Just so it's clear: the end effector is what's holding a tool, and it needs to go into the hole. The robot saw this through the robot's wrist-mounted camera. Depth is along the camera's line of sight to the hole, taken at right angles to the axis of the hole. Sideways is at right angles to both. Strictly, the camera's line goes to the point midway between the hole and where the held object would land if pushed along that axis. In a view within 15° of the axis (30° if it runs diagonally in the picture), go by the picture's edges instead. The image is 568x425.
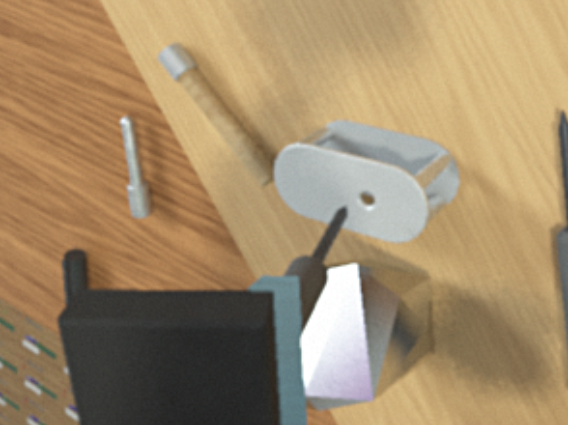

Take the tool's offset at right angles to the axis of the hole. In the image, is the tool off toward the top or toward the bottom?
Top
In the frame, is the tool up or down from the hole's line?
It's up from the line in the frame.
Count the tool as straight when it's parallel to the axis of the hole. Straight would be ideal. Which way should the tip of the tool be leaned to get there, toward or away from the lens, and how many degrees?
Toward the lens, 12°
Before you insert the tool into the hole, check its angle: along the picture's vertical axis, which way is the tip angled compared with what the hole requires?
Up
